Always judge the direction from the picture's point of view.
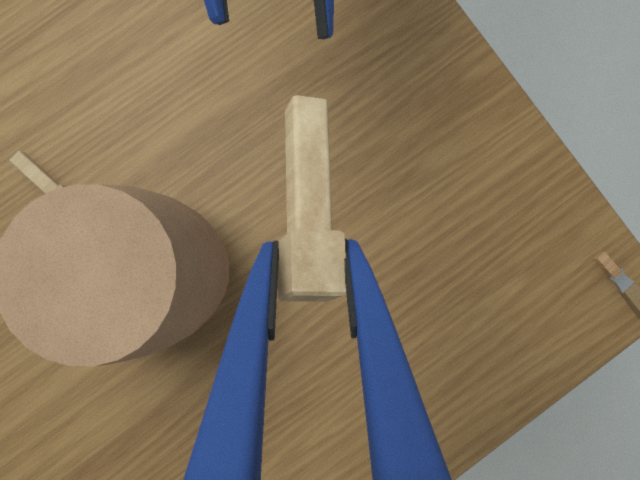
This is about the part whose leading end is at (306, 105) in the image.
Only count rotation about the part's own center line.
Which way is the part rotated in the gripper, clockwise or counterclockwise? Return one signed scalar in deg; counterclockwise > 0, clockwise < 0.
-18
